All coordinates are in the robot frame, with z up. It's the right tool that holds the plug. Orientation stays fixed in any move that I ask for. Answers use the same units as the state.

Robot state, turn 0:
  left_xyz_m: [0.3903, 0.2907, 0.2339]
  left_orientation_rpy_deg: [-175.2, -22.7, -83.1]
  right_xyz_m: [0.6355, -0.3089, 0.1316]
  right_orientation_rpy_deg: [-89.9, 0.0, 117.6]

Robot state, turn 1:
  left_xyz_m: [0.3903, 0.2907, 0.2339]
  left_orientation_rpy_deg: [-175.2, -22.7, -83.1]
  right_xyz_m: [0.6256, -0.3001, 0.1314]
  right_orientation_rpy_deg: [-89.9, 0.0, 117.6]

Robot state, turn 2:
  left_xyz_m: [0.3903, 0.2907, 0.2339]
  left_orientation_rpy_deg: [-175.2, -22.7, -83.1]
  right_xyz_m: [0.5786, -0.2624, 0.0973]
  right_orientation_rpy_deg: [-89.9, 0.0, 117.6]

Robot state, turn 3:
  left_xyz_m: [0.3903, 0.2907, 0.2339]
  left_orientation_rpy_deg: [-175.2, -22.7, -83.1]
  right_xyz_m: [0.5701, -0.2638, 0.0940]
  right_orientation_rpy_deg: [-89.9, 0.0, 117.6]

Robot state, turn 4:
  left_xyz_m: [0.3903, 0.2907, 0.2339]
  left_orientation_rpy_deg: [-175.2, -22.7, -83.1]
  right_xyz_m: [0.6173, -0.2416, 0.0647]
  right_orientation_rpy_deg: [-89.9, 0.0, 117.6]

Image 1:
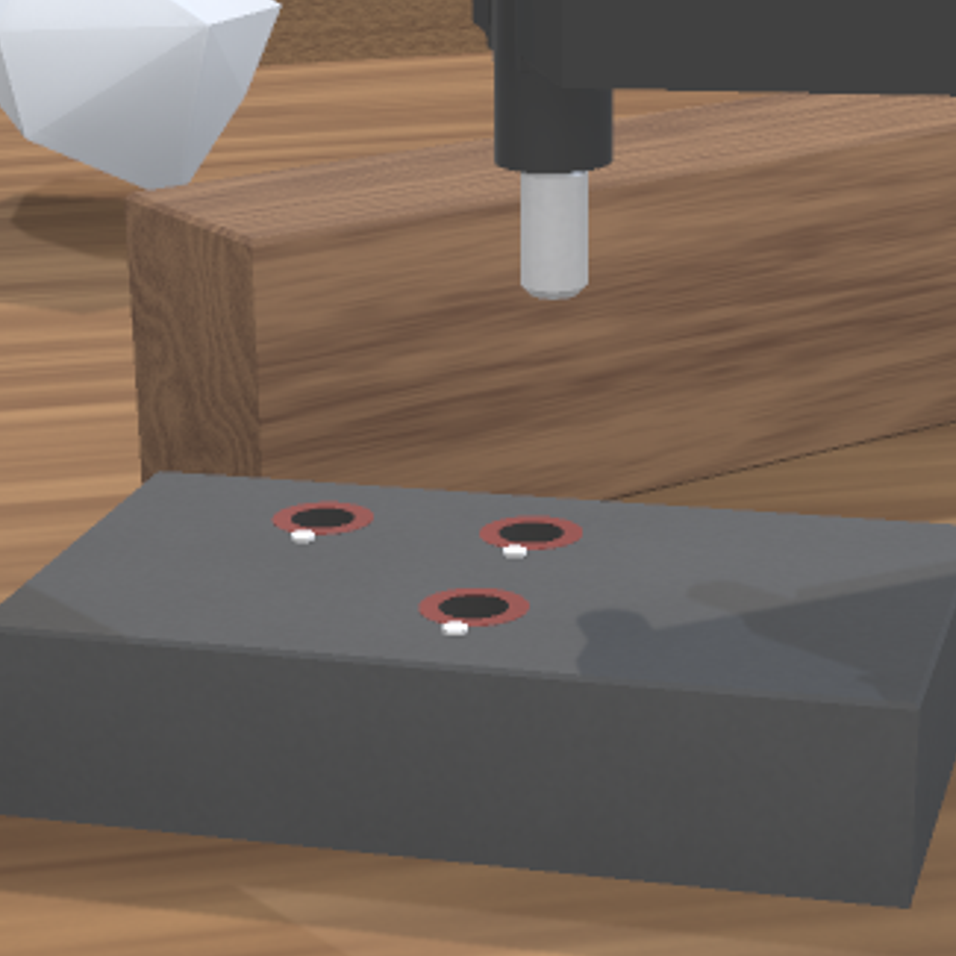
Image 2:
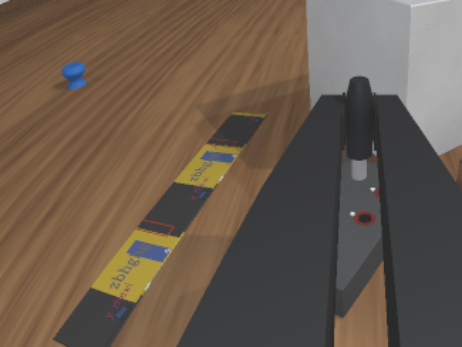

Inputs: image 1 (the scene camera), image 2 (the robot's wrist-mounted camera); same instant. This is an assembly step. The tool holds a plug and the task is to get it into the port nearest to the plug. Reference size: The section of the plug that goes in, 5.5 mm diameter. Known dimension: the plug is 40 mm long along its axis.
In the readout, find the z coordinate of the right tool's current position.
0.0647

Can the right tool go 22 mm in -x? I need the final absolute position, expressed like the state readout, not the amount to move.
[0.5953, -0.2416, 0.0647]
